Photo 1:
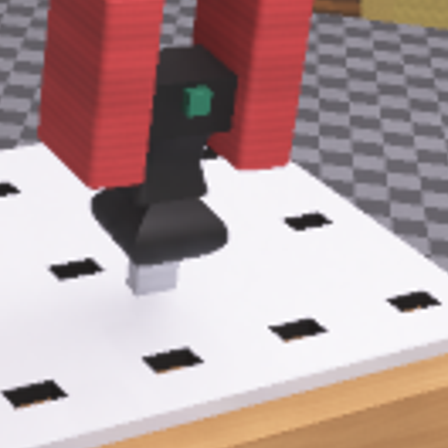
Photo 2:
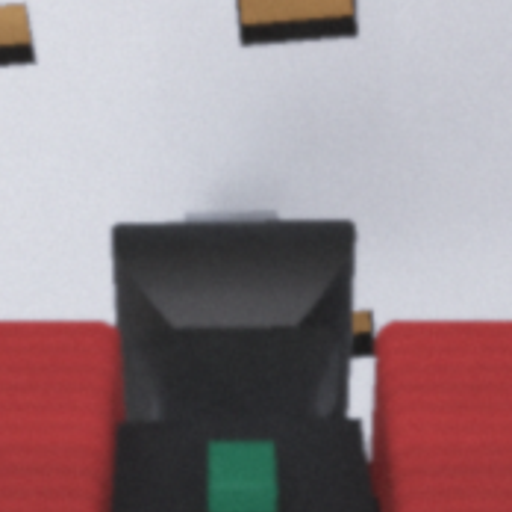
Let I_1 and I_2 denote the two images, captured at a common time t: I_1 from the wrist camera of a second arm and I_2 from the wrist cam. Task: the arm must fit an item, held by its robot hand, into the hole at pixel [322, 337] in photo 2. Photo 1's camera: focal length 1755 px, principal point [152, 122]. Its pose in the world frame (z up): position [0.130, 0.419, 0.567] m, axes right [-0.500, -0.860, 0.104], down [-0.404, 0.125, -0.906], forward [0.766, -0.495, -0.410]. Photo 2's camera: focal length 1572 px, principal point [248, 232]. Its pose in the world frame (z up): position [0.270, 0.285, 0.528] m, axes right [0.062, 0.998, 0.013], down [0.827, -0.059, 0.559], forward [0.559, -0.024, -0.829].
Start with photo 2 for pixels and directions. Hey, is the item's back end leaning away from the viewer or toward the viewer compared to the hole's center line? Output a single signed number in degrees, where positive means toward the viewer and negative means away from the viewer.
1

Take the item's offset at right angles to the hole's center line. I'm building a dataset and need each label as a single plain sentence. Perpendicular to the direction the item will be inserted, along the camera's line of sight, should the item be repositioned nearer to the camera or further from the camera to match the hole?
It should be repositioned further from the camera.

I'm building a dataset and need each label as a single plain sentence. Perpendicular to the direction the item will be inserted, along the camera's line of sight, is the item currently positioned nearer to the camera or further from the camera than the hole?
It is positioned nearer to the camera.

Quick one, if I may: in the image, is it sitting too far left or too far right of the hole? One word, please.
left

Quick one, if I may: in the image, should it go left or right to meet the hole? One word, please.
right

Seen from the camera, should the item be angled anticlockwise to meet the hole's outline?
Yes

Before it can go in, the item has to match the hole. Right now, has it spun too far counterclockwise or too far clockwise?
clockwise

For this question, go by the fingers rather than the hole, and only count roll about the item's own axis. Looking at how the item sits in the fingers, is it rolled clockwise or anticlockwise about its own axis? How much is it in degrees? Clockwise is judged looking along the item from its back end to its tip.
0 degrees
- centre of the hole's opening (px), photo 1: [76, 269]
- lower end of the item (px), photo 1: [151, 287]
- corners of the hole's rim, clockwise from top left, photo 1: [47, 267], [91, 258], [105, 271], [60, 280]
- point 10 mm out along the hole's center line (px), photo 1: [81, 216]
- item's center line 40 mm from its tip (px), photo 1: [176, 65]
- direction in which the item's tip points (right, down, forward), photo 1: [-0.10, 0.90, 0.43]
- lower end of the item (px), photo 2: [231, 230]
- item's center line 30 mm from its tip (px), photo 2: [239, 487]
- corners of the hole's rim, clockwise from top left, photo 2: [270, 319], [371, 311], [373, 355], [274, 363]
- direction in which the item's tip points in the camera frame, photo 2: [-0.03, -0.54, 0.84]
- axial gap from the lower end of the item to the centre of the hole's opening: 0.0021 m
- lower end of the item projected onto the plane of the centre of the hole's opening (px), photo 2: [230, 215]
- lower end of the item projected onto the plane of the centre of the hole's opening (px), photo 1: [149, 298]

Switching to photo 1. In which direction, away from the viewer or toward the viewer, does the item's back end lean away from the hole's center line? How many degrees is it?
toward, 1 degree

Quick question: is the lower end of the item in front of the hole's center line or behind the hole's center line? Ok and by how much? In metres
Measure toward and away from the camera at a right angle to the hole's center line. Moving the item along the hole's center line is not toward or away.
in front, 0.0072 m
